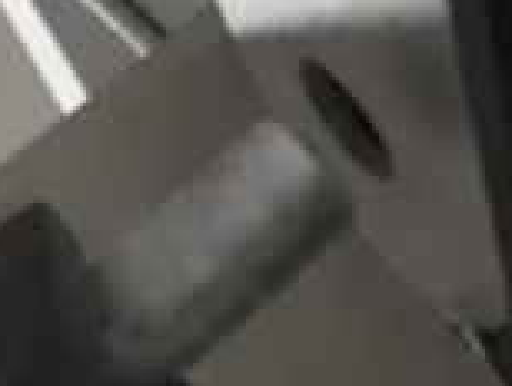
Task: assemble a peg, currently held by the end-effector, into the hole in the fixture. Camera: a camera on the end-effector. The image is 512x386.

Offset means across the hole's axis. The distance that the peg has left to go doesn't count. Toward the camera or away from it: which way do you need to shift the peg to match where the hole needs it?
Away
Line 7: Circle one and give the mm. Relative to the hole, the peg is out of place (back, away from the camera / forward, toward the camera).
Forward, toward the camera, 4 mm
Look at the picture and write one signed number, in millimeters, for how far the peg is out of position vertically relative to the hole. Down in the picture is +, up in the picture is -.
+2 mm
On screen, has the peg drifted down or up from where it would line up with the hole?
Down
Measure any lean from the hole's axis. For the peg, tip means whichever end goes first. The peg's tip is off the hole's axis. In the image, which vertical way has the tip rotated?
Up
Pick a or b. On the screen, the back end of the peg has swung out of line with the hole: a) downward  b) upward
a
